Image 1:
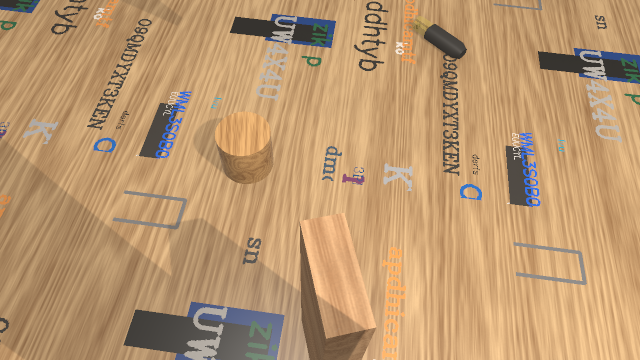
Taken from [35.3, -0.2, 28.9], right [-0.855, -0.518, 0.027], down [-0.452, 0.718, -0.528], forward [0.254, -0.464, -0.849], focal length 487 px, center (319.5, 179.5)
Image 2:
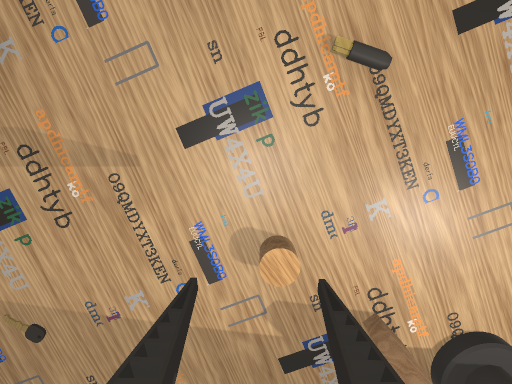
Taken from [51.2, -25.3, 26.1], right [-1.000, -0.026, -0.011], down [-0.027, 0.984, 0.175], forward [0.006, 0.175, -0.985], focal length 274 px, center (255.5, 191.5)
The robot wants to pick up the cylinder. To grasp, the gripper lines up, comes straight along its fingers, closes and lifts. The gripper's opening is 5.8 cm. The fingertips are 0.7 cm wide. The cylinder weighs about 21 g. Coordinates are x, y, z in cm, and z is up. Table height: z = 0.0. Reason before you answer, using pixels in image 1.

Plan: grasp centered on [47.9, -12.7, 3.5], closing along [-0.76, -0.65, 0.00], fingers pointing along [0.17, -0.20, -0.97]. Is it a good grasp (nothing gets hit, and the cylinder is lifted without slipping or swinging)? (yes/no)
Open fingertips: [193, 165] and [286, 153]
Their height above the table: 3.5 cm
Way in: clear.
Between the pads: nothing. They close 0.2 cm short of it.
Answer: no
